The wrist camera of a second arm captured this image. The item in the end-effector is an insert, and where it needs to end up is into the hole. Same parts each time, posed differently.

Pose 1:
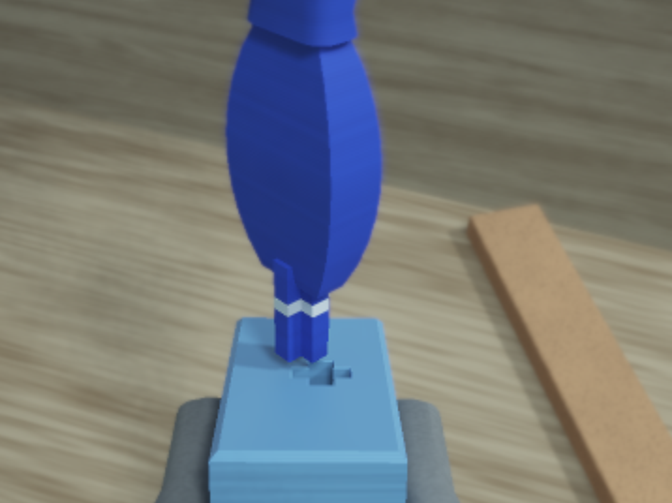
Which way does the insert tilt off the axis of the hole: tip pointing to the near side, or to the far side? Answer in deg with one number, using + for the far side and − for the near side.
13
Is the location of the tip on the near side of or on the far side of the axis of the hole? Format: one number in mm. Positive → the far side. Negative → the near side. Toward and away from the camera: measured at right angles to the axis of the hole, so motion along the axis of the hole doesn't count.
2.9
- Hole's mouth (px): (320, 372)
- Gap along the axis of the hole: 2.1 mm

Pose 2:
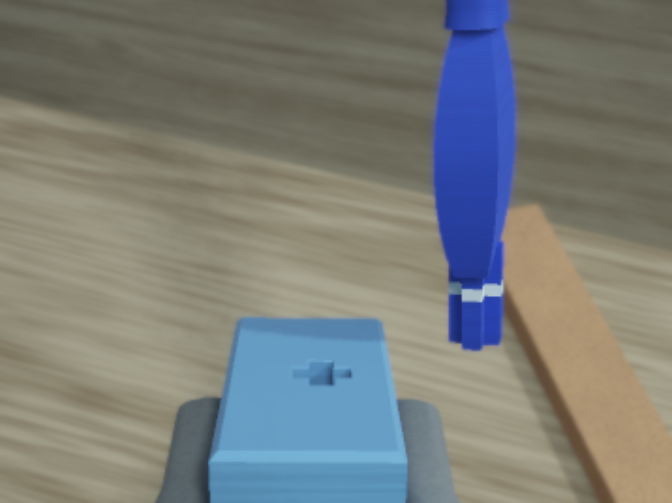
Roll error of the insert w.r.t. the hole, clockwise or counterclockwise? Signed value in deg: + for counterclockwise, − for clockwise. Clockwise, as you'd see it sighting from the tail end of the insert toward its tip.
-17
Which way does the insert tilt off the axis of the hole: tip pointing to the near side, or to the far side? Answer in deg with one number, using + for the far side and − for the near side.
2
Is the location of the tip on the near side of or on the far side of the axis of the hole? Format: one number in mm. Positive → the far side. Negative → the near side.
12.1
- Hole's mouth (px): (320, 372)
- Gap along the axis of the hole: 0.4 mm

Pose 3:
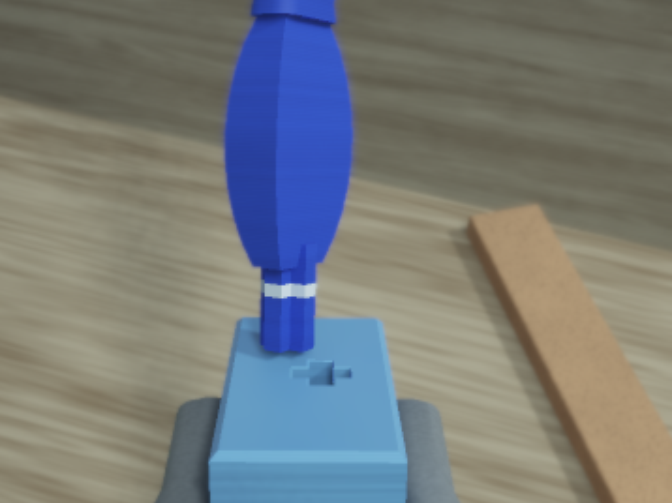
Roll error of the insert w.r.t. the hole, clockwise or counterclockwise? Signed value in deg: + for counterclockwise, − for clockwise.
-32
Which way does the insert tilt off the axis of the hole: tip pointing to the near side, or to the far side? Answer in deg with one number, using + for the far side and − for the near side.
-11
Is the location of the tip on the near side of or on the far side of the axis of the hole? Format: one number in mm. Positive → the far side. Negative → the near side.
6.3
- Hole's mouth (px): (320, 372)
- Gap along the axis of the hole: 0.8 mm

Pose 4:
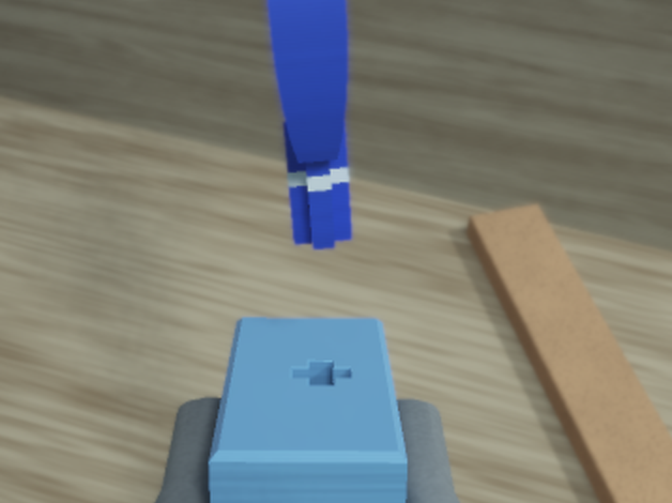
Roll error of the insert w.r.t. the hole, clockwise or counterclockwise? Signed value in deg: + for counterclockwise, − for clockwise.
3
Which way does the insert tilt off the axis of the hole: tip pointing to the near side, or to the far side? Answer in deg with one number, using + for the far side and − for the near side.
5
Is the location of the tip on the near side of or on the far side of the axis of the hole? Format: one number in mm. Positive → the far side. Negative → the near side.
-1.7
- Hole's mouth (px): (320, 372)
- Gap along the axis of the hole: 18.2 mm

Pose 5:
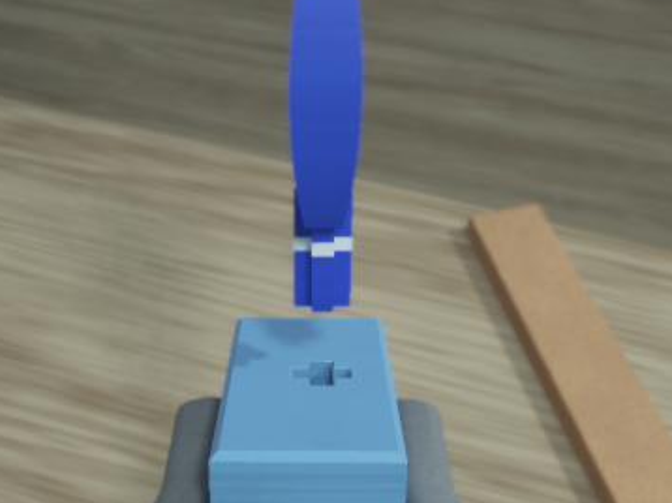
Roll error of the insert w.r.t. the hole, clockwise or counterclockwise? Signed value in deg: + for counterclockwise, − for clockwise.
0
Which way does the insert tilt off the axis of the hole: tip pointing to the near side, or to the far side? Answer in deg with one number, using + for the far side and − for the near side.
0
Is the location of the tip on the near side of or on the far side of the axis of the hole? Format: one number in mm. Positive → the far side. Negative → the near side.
0.0
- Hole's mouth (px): (320, 372)
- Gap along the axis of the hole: 9.4 mm

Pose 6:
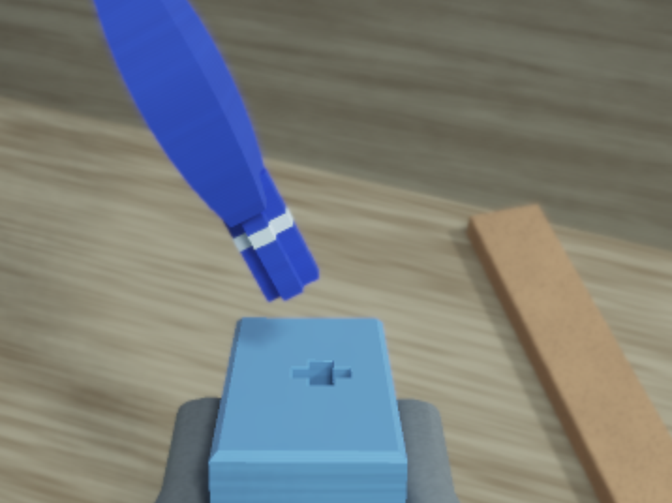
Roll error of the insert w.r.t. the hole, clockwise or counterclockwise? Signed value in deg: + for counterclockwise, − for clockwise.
0
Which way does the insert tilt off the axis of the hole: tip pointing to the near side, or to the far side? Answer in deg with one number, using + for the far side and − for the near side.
1
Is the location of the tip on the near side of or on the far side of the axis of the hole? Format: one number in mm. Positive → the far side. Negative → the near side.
-3.4
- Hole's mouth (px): (320, 372)
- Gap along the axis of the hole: 12.7 mm

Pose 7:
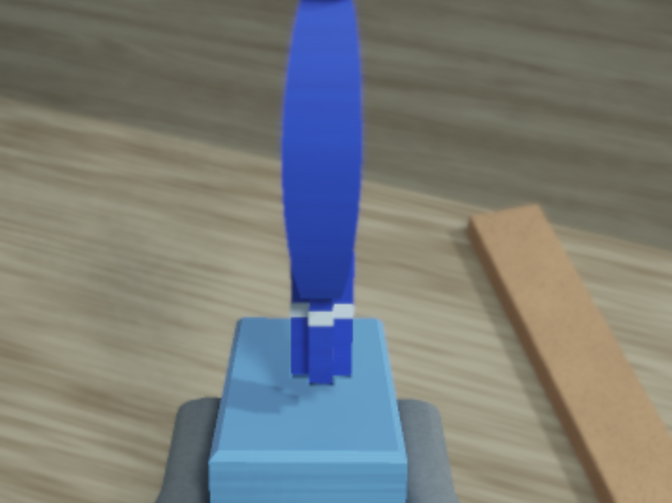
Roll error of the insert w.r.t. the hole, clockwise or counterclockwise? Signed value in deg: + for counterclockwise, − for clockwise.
-2
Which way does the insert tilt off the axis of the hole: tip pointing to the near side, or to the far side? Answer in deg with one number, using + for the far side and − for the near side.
3
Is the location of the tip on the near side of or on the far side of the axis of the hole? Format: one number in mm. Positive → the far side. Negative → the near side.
-11.0
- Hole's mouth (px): (320, 372)
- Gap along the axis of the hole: 5.3 mm

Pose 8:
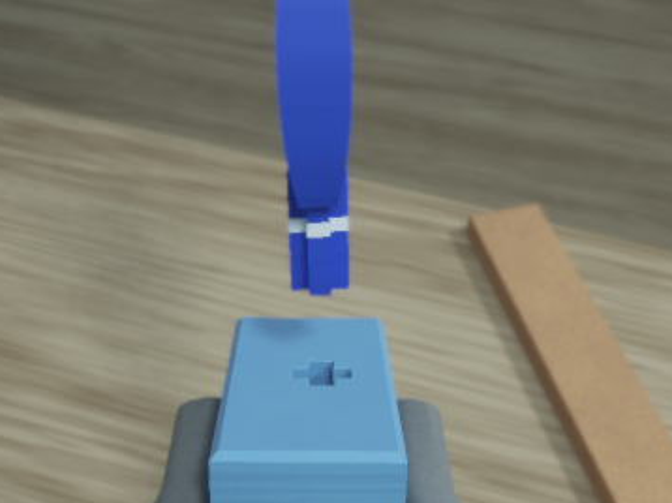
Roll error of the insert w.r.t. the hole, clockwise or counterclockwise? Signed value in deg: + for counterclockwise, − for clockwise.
0
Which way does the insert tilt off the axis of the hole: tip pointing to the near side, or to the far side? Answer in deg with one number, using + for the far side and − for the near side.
0
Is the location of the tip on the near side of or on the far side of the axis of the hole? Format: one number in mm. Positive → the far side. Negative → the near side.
-2.5
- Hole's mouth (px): (320, 372)
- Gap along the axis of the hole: 12.5 mm
